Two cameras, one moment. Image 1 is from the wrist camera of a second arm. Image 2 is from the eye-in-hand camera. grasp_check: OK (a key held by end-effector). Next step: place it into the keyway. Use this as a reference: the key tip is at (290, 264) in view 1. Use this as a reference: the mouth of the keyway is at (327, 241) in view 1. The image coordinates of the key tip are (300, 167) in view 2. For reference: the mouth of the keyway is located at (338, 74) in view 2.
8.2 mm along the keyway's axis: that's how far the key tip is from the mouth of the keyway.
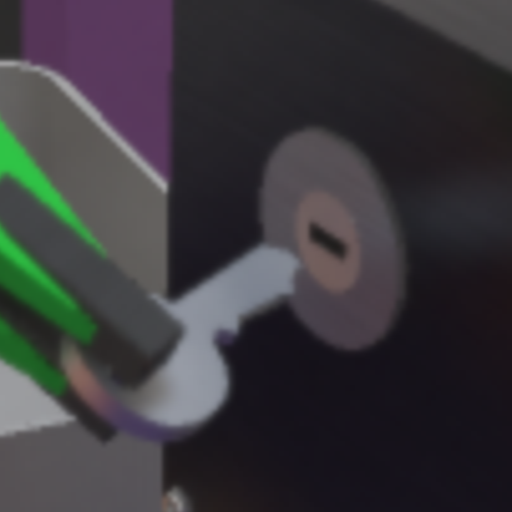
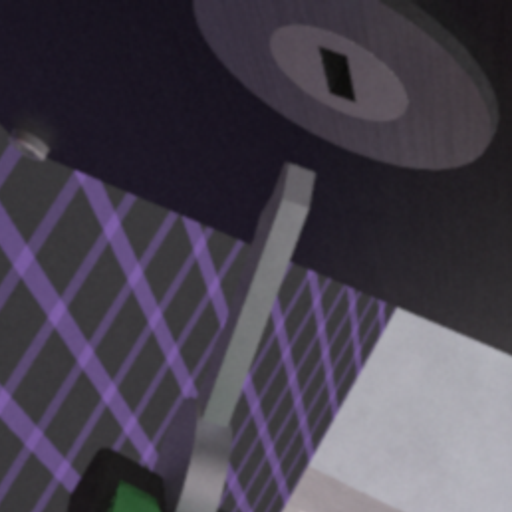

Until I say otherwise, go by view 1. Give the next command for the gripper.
Tilt the key's tail end 11 degrees up in the image and 19 degrees farther from the camera, pivoting on its leading end. Turn it 30 degrees counterclockwise, as seen from its tail end. Shift the key 1.4 mm up in the image and 2.1 mm farther from the camera. Then slide it straight in.
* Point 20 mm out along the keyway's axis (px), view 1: (203, 279)
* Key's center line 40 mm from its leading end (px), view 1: (112, 387)
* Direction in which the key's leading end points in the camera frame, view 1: [0.48, -0.45, 0.75]
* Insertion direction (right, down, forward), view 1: [0.77, -0.31, 0.56]
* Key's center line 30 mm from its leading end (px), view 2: (189, 468)
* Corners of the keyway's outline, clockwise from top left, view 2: (318, 44), (347, 55), (356, 102), (329, 92)
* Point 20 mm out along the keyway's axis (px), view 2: (232, 270)
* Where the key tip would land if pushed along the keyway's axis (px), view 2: (341, 89)
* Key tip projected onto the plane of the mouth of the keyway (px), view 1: (339, 248)
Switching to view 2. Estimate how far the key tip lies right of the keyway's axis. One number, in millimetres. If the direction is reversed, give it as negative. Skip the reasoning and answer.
0.9
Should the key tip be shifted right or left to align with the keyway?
Left
